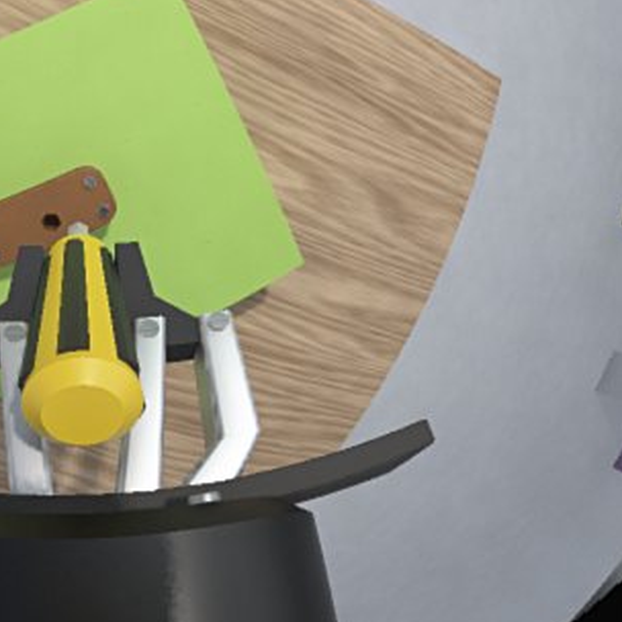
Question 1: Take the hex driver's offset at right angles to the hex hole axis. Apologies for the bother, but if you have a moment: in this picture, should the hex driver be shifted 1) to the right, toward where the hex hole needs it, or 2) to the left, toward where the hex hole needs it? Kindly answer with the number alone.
2

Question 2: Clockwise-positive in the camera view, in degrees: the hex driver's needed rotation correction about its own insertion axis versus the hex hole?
-22°

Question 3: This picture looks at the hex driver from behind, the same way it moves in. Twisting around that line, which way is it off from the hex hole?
Clockwise.

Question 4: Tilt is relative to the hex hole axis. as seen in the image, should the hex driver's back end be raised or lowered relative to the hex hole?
it should be raised.
